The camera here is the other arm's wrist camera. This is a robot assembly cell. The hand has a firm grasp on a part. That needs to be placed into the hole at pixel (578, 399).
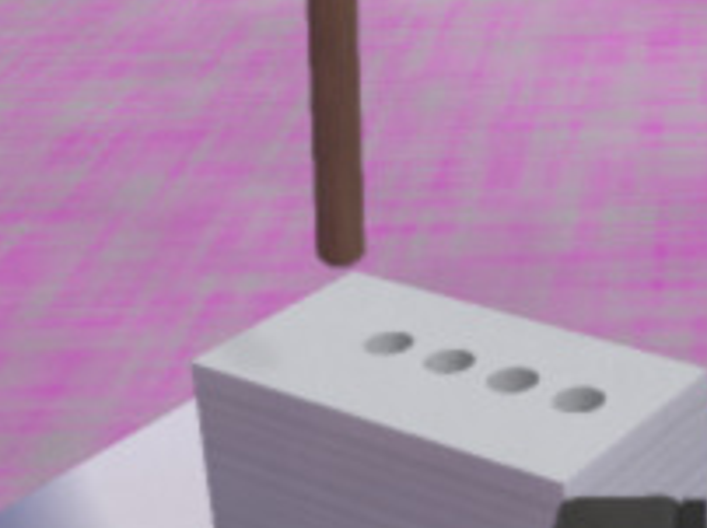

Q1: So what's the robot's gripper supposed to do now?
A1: Tilt the part's top 4° left, pivoting on its bottom. Shift the part 24 mm right and 2 mm farther from the camera. Then slide it straight in.
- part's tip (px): [341, 261]
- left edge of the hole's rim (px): [551, 402]
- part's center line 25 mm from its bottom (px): [333, 28]
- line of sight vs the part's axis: 66°
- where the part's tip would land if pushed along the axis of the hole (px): [358, 432]
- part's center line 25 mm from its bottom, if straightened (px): [316, 30]
